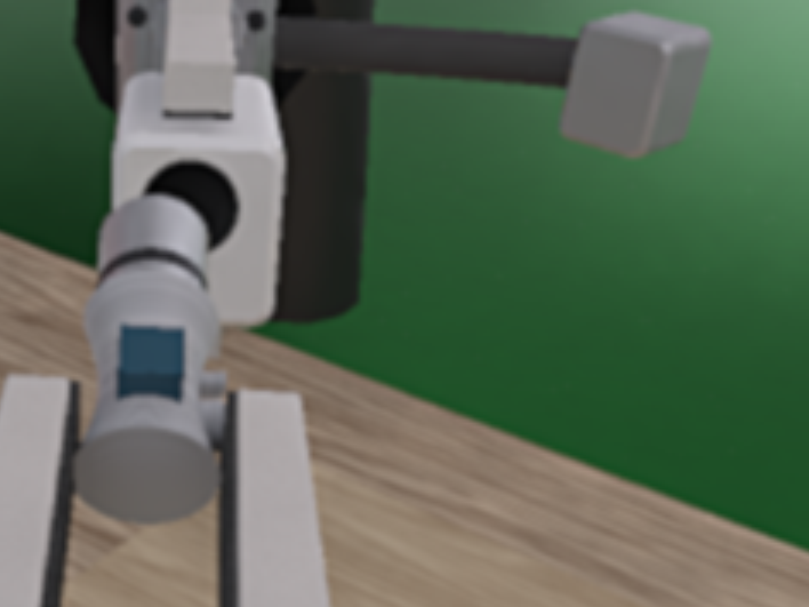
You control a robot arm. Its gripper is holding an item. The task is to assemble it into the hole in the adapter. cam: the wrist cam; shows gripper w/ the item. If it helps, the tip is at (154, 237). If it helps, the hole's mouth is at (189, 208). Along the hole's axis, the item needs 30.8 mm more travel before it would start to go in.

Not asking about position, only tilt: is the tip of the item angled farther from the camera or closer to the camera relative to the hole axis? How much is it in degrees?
19° closer
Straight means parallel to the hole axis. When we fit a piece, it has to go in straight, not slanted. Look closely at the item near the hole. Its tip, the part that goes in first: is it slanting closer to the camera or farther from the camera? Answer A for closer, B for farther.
A
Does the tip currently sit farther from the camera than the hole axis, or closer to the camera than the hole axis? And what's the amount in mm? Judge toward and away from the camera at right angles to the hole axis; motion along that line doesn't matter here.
5.8 mm closer
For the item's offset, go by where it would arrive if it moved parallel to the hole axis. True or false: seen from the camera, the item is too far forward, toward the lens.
True
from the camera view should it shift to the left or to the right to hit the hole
to the right
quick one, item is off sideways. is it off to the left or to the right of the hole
to the left
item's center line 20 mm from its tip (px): (150, 331)
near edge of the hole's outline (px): (192, 162)
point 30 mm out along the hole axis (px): (188, 274)
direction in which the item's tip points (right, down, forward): [0.02, -0.78, 0.63]
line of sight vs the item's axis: 39°
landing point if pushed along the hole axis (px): (159, 173)
